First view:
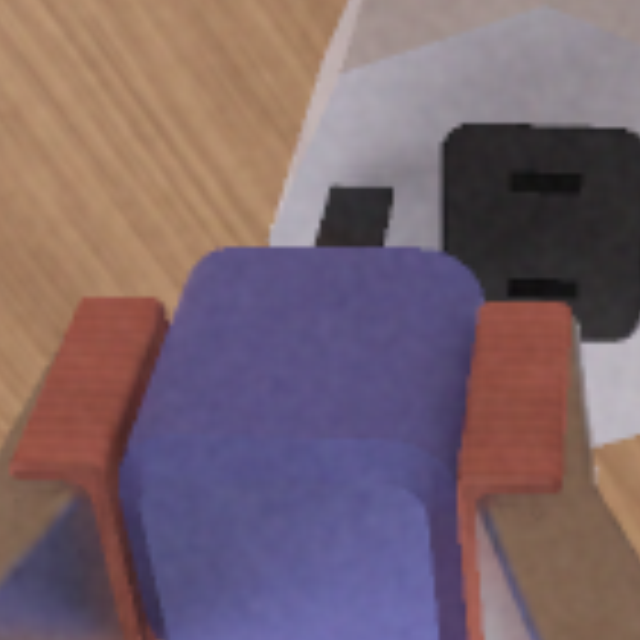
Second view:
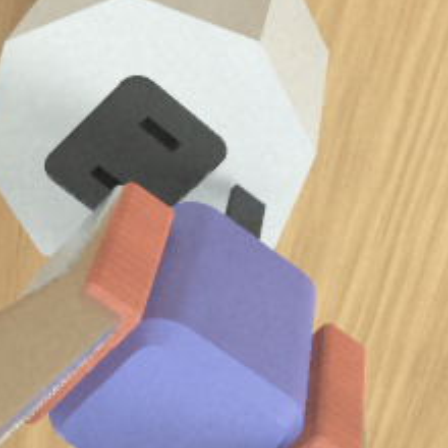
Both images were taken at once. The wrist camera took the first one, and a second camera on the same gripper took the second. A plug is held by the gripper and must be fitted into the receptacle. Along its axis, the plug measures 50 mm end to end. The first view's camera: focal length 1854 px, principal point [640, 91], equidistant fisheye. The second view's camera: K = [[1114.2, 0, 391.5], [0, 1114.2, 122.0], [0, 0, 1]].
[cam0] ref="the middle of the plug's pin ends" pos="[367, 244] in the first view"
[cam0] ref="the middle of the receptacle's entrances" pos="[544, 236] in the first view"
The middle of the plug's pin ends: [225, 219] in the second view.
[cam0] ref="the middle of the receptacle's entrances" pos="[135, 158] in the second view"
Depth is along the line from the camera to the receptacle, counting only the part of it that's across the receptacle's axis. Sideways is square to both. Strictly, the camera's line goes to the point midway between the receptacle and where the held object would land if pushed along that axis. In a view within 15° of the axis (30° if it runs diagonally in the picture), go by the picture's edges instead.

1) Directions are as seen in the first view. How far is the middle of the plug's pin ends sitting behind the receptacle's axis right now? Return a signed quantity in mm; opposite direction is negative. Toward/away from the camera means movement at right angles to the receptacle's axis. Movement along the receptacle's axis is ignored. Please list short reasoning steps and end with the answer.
The first view: tip at [367, 244], receptacle at [544, 236]
The second view: tip at [225, 219], receptacle at [135, 158]
Let g be the gap along the axis, d the offset away from the first view's camera, and s the offset to the right in the first view
s ≈ -17.6 mm
In the first view it looks 2.1 mm out along the axis: 0.55 g + 0.84 d + 0.07 s = 2.1
In the second view it looks 4.0 mm out along the axis: 0.53 g - 0.76 d - 0.39 s = 4.0
Solving: g = 0.1 mm, d = 3.9 mm
=> 3.9

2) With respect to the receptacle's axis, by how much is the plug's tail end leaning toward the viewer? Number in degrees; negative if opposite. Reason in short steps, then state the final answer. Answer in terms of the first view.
If it were straight, the plug would be seen about 34° from end-on
It's seen about 34° from end-on
Its tail end leans 34 - 34 = 0°
=> 0

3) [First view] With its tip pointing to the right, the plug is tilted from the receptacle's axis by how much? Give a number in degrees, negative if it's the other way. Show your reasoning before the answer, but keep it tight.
Tip at [367, 244]
30 mm back along its center line: [325, 428]
If it were straight, that would be at [328, 430]
The difference has a component of 2.5 px to the left
At about 11.31 px/mm, that's 2.5 / 11.31 = 0.2 mm
Its tail end leans asin(0.2 / 30) = 0° that way
=> 0

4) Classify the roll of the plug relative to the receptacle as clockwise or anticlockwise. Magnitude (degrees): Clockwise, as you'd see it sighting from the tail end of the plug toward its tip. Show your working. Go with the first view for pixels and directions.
Across its tip, its midline runs from [336, 244] to [398, 244]
Matched to the receptacle, that would run from [336, 243] to [398, 246]
So it's rolled about 3° anticlockwise
=> 3° anticlockwise
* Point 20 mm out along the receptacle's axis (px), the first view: [536, 355]
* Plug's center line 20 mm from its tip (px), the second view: [207, 291]
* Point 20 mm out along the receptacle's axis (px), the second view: [107, 225]
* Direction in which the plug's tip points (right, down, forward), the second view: [0.00, -0.47, 0.88]
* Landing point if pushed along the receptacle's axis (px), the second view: [225, 219]
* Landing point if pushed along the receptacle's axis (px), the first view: [367, 243]
